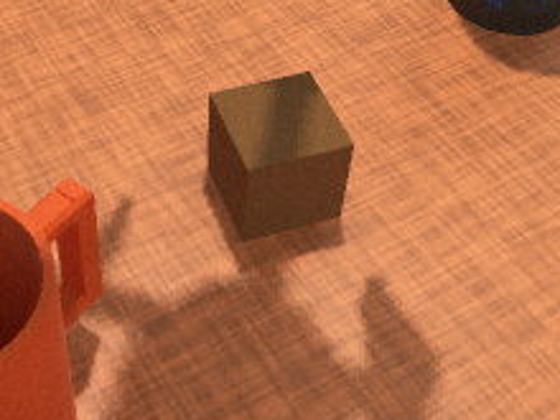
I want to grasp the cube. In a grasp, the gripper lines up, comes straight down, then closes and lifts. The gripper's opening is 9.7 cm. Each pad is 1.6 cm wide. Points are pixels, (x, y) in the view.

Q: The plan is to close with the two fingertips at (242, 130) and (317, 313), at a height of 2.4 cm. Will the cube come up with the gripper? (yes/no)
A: no
